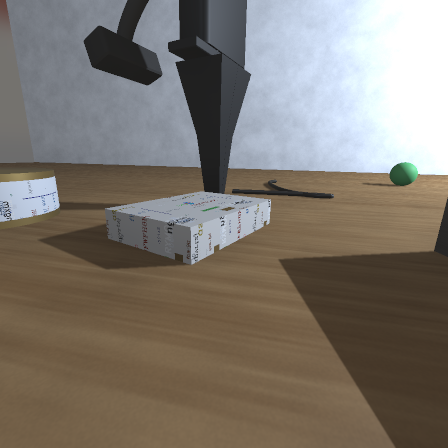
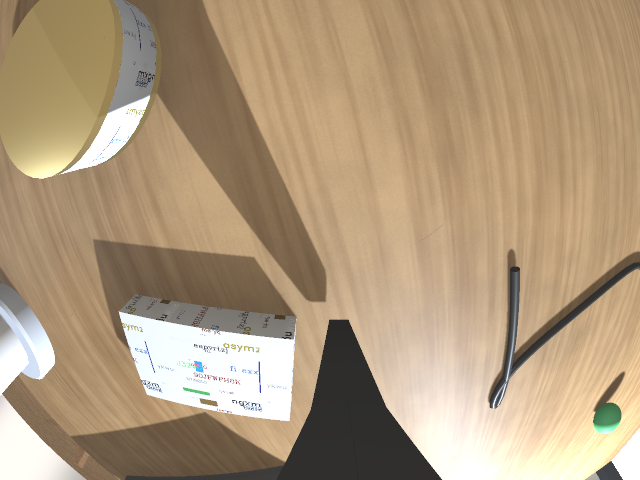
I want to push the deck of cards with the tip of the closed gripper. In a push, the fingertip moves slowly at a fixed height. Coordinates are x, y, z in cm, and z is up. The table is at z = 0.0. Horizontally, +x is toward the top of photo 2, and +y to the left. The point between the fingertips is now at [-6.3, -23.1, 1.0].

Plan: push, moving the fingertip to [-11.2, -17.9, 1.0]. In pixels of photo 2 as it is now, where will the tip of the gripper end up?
[244, 393]

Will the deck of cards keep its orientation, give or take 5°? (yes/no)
no
